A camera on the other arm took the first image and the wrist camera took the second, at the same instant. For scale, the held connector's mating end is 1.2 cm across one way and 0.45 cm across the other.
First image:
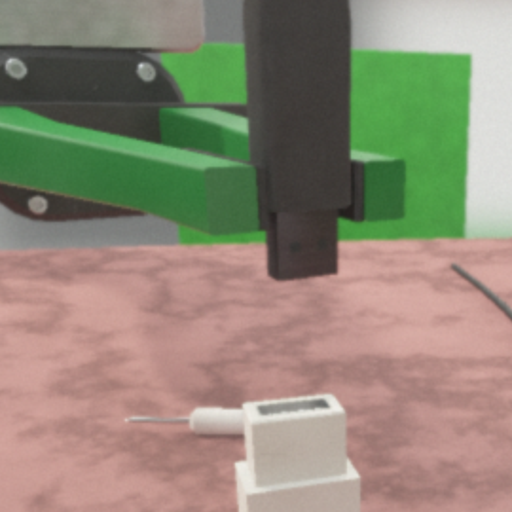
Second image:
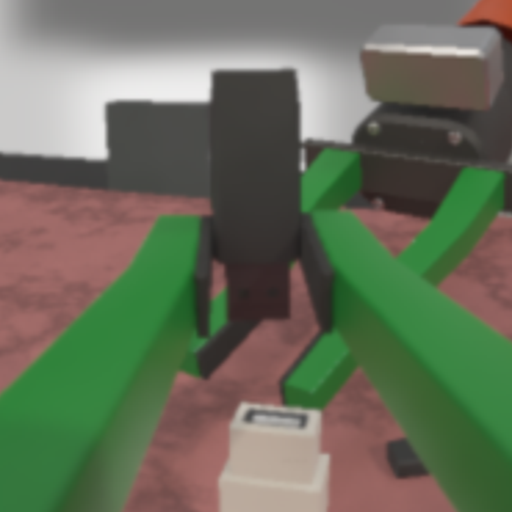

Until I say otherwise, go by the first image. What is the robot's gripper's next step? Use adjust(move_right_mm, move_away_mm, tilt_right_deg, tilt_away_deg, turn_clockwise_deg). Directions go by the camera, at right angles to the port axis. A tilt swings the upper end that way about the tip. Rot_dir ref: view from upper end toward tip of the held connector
adjust(-2.7, -2.2, -1, 2, 16)
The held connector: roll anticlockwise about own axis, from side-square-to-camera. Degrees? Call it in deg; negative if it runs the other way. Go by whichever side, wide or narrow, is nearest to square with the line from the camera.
28
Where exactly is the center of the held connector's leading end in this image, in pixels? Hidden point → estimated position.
x=303, y=275
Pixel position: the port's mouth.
x=293, y=407
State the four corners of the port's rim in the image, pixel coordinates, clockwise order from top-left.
x=256, y=405, x=324, y=398, x=330, y=408, x=261, y=416
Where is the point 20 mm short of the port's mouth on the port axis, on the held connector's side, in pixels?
x=288, y=301
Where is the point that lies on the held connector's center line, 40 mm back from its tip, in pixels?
x=298, y=23
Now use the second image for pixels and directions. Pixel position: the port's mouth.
x=275, y=418
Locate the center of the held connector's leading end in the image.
x=257, y=316
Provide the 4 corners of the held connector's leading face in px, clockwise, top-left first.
x=226, y=313, x=288, y=311, x=290, y=320, x=226, y=322
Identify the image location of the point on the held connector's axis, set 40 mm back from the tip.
x=254, y=106
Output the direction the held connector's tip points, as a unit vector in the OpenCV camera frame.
[0.02, 0.99, 0.11]
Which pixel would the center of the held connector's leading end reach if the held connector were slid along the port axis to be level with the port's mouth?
x=259, y=421
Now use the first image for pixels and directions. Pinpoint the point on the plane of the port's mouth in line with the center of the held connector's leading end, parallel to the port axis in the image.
x=308, y=402
